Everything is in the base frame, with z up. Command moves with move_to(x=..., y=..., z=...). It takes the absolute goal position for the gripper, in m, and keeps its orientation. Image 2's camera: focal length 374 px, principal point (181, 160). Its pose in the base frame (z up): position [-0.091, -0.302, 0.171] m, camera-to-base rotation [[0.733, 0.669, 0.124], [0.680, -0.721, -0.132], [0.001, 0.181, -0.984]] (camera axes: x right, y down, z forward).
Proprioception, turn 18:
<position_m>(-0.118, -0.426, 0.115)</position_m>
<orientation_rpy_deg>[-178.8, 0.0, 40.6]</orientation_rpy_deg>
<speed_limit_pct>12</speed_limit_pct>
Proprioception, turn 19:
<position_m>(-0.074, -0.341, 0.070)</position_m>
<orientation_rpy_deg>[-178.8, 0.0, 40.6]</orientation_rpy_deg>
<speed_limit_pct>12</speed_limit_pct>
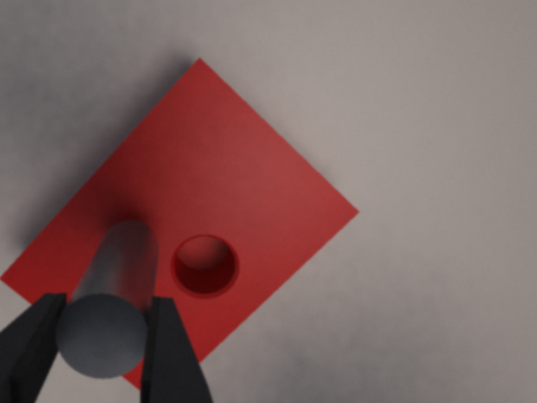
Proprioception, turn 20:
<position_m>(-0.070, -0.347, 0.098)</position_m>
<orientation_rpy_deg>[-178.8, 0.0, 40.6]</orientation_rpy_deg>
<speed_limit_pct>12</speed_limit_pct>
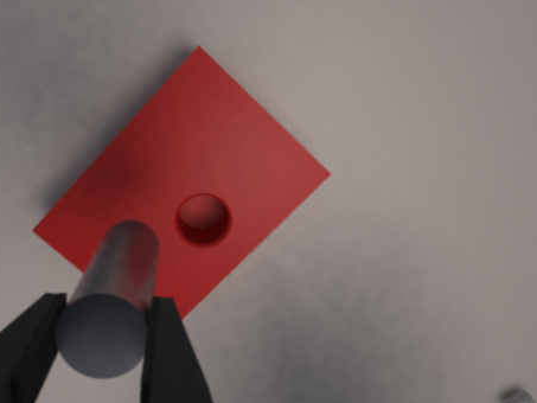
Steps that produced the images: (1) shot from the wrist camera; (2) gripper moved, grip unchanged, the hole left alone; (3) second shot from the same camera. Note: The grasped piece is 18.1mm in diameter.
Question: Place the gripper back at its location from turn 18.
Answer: move_to(x=-0.118, y=-0.426, z=0.115)
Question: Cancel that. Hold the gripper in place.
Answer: move_to(x=-0.070, y=-0.347, z=0.098)
